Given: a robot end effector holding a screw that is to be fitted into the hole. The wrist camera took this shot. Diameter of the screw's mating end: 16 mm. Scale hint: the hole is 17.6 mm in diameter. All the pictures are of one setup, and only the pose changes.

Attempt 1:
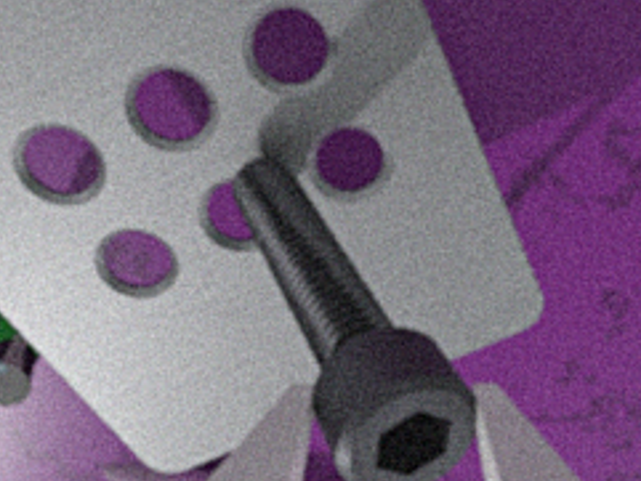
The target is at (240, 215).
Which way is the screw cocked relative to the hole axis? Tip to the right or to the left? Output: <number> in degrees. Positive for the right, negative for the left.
-15.2

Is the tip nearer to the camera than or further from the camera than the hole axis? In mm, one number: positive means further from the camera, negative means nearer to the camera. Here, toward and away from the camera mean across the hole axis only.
-11.9

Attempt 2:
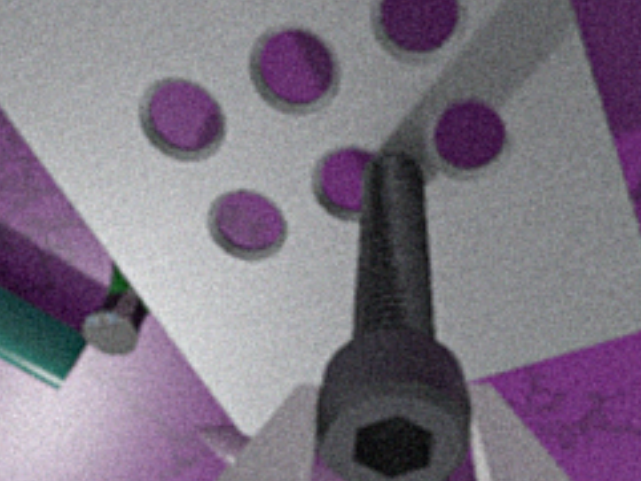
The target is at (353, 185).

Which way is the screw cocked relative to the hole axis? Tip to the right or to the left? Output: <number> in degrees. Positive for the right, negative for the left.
-3.5

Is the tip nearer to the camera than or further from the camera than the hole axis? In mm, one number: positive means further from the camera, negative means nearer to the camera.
-4.0

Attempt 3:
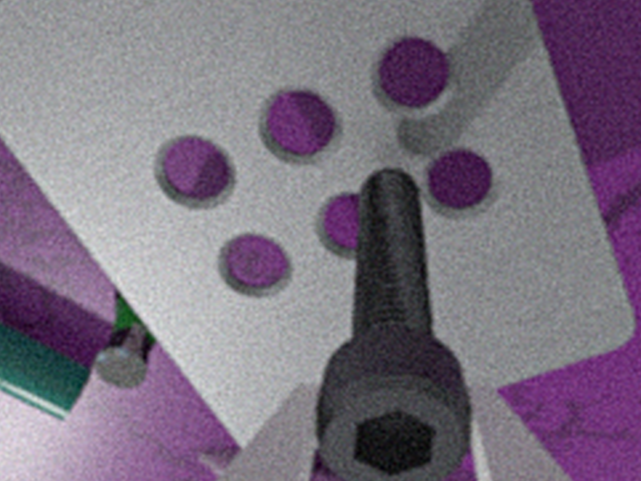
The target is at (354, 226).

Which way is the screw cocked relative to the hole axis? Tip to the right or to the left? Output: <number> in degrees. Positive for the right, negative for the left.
-0.4

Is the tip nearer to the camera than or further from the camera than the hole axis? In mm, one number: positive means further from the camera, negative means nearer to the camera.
-15.3
